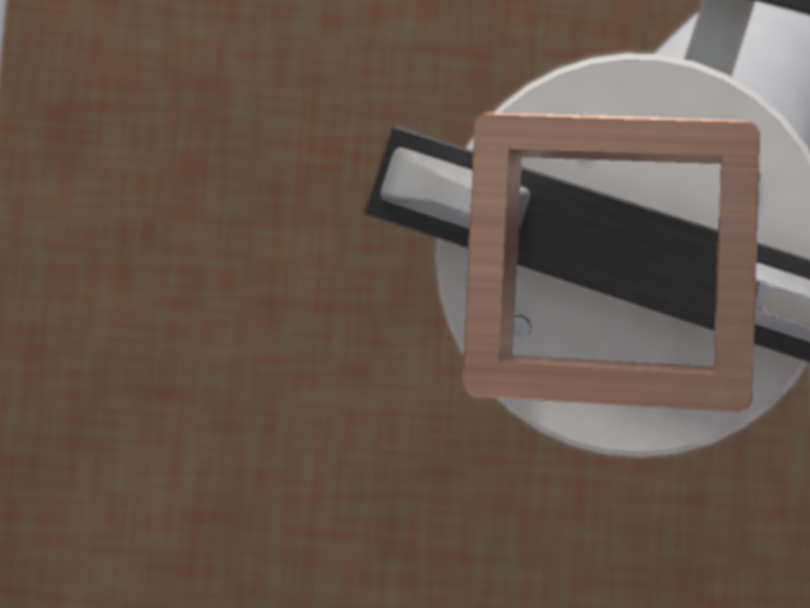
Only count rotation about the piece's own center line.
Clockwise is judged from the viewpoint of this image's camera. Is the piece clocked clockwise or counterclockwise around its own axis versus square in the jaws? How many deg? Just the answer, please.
16° counterclockwise

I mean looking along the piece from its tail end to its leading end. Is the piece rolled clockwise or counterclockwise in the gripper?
Clockwise

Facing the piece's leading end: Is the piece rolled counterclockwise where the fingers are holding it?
Yes

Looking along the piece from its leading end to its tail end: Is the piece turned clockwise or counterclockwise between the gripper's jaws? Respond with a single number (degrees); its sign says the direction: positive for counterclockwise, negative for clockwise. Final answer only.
+16
